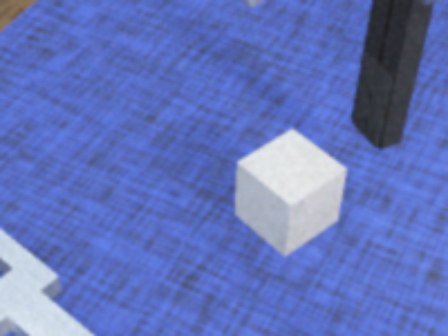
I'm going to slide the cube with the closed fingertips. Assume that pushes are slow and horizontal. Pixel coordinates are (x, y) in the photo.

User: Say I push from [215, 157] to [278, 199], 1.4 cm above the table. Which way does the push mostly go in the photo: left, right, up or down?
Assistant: right

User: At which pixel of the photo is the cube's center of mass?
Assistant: [288, 192]

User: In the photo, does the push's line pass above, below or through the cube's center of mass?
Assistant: Below it

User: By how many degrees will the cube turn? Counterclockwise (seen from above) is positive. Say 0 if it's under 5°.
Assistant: 26
